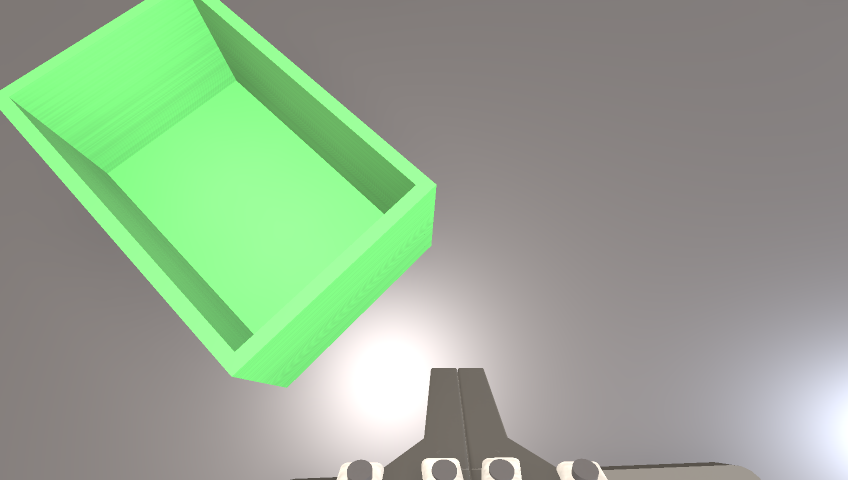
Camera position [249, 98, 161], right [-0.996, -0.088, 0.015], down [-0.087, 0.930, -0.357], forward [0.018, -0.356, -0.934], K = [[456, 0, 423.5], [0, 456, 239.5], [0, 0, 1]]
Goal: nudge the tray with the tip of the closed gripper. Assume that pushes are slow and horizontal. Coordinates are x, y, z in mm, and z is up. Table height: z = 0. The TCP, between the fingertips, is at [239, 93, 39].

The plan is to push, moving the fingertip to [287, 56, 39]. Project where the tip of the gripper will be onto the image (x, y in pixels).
[297, 244]

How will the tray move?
It slides along with almost no turn.

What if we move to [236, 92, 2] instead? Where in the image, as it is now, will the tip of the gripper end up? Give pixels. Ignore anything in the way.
[455, 396]
